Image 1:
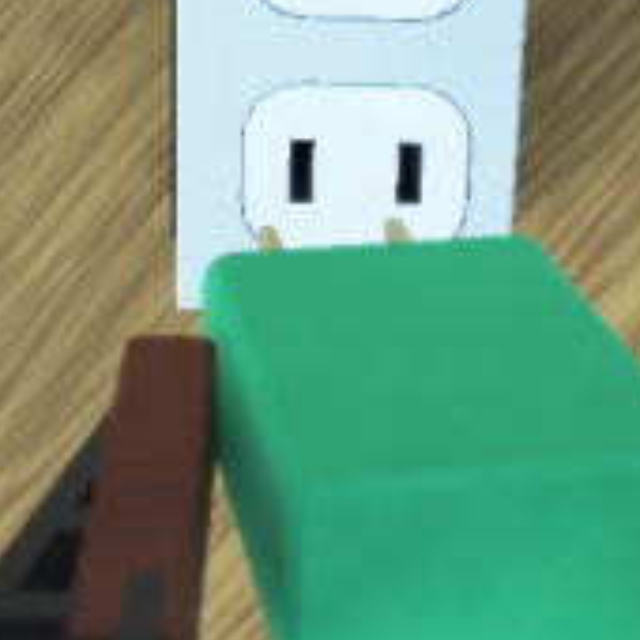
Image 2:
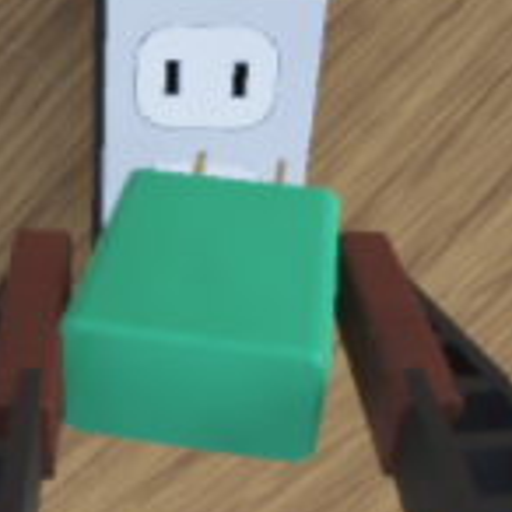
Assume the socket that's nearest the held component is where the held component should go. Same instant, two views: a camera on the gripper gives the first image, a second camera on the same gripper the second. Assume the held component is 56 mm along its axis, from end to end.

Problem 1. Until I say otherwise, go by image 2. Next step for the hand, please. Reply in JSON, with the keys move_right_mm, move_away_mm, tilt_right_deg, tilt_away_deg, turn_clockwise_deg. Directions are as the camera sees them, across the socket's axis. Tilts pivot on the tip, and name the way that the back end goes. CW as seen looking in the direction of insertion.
{"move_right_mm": -3.3, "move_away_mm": -2.3, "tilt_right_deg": 11, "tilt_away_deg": 6, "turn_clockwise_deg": 1}
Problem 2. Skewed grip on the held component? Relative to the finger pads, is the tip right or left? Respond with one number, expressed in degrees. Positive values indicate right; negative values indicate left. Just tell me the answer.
+11.8
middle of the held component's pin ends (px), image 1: x=327, y=249
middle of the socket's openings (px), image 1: x=355, y=172
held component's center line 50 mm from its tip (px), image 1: x=481, y=529
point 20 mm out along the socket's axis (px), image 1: x=361, y=229
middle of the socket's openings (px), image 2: x=206, y=79
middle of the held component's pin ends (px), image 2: x=241, y=171
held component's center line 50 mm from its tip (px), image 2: x=196, y=364
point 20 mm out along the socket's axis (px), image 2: x=214, y=130
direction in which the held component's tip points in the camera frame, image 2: [0.21, -0.41, 0.89]
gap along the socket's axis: 31 mm
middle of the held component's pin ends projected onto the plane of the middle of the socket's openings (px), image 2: x=225, y=87
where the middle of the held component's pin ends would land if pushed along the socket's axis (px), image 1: x=324, y=159
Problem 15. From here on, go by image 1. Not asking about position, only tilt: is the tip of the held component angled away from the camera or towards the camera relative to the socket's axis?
towards
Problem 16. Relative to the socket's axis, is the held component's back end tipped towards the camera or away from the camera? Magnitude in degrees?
away, 4.4°
